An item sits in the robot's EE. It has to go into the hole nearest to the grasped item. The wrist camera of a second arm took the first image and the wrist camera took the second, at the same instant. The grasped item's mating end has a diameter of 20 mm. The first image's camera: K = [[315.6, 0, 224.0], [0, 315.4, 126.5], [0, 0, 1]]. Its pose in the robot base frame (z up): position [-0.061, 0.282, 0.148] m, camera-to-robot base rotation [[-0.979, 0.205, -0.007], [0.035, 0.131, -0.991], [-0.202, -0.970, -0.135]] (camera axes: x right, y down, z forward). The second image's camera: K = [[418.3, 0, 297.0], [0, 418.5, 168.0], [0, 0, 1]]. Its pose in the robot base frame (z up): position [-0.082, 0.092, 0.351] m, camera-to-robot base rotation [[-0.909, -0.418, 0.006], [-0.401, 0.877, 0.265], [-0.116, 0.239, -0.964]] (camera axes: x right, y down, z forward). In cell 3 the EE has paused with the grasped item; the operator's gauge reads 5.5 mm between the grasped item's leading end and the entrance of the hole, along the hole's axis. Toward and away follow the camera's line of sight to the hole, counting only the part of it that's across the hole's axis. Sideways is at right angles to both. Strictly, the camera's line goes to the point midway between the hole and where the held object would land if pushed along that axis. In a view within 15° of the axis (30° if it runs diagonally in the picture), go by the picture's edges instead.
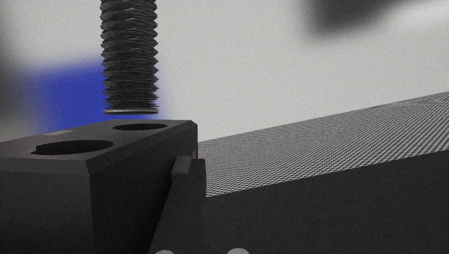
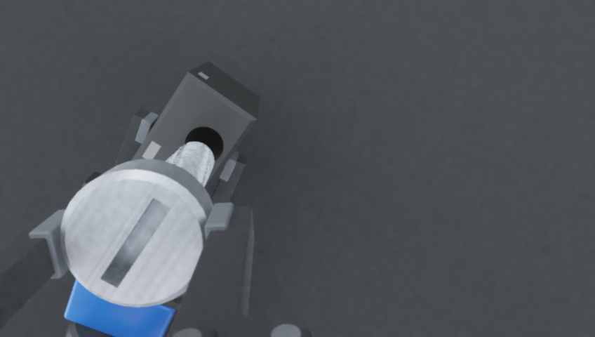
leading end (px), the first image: (131, 114)
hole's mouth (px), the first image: (140, 126)
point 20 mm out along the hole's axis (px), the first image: (138, 74)
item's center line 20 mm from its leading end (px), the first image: (130, 58)
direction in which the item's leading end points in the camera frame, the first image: [0.02, 1.00, 0.01]
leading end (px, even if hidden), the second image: (195, 159)
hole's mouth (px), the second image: (204, 145)
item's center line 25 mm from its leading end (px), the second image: (188, 169)
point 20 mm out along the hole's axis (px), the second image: (198, 156)
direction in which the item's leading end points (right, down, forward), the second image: [-0.10, -0.21, 0.97]
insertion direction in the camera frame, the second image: [-0.06, -0.32, 0.95]
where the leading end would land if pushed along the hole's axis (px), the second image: (197, 156)
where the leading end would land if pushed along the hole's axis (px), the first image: (132, 129)

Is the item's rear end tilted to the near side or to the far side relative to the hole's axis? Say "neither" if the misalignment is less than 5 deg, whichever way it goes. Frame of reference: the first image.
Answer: far side

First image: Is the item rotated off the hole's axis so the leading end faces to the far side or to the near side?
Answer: near side

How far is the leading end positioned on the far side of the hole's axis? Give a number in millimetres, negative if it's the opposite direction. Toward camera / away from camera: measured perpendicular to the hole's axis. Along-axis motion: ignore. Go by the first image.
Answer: -6.7

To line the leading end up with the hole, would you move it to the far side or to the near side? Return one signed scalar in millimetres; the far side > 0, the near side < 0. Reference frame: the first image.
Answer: 6.7

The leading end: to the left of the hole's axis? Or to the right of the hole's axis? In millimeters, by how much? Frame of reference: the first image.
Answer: left, 3.0 mm

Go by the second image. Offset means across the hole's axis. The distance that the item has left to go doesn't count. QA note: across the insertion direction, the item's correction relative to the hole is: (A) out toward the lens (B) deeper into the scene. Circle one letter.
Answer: A

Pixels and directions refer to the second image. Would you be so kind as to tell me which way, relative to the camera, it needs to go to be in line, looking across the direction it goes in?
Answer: Toward the camera
